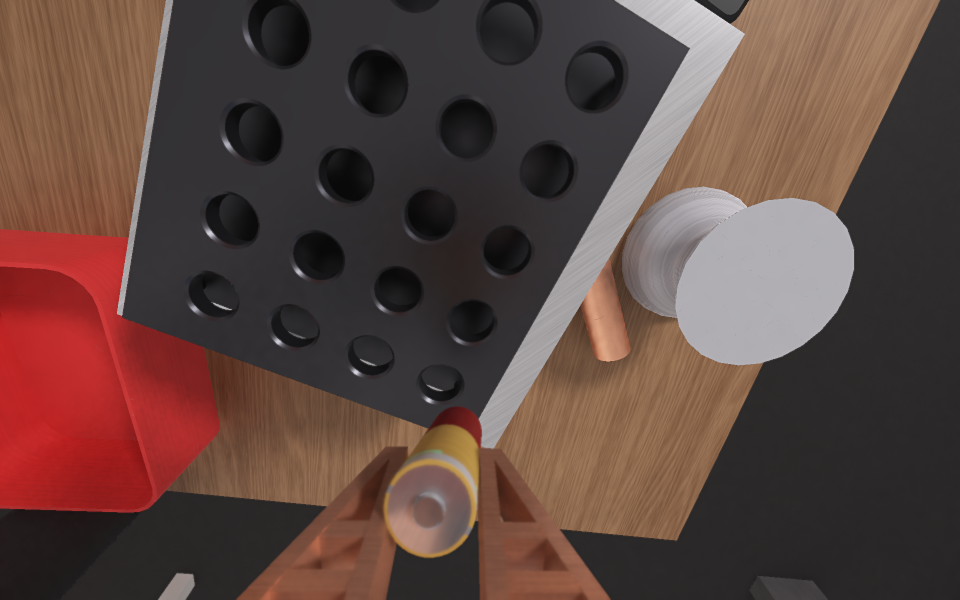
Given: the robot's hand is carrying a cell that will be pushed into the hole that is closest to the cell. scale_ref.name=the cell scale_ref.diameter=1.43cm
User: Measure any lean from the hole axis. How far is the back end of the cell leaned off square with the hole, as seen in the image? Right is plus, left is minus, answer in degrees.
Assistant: -5.4°
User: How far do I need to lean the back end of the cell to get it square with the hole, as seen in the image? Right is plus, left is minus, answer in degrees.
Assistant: 5.4°
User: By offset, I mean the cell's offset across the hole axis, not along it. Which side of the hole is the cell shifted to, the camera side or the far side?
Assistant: The camera side, 1.1 mm.
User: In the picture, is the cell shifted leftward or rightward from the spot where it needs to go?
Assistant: It's shifted rightward.
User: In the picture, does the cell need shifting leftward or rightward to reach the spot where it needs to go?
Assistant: It needs shifting leftward.
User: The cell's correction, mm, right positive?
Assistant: -6.5 mm
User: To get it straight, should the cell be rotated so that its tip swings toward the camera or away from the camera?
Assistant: Toward the camera
